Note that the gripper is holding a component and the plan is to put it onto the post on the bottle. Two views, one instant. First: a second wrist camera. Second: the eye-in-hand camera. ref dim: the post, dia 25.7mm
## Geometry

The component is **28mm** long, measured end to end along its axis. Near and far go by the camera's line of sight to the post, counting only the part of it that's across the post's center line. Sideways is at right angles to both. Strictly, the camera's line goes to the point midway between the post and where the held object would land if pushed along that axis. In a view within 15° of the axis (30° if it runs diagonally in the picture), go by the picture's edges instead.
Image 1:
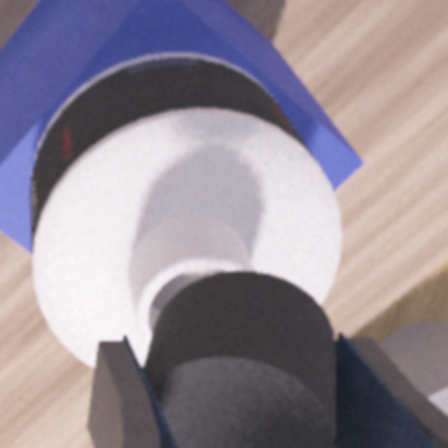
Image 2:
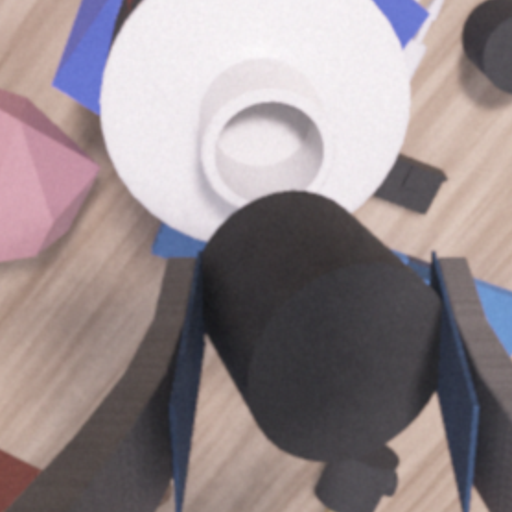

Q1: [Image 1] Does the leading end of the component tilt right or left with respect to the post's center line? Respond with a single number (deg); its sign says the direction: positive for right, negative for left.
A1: 13.7
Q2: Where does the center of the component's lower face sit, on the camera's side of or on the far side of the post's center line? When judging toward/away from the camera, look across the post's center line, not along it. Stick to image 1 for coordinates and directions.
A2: Camera's side
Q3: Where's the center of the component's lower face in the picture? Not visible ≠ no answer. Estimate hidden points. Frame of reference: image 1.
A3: (241, 348)
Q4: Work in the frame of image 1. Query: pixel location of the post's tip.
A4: (200, 314)
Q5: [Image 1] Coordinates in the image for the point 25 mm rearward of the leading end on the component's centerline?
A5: (228, 430)
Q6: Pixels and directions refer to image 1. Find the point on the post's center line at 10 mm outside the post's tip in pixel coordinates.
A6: (208, 339)
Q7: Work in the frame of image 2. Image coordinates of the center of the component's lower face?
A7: (282, 276)
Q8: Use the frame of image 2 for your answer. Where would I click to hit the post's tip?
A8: (269, 153)
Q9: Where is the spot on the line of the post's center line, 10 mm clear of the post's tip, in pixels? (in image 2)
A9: (275, 174)
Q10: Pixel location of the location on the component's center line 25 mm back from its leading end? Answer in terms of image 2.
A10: (343, 353)
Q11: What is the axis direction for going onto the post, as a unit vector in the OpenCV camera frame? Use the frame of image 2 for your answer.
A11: [-0.12, -0.34, 0.93]
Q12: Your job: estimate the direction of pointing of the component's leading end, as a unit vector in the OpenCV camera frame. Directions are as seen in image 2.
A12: [-0.36, -0.28, 0.89]
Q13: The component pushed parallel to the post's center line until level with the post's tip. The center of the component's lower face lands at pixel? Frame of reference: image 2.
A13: (265, 199)
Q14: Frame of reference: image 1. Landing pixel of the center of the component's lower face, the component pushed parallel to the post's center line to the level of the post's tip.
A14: (213, 272)
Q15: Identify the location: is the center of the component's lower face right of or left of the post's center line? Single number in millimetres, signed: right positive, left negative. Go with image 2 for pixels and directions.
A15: -3
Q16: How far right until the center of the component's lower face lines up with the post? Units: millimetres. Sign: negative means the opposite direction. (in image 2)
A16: 3
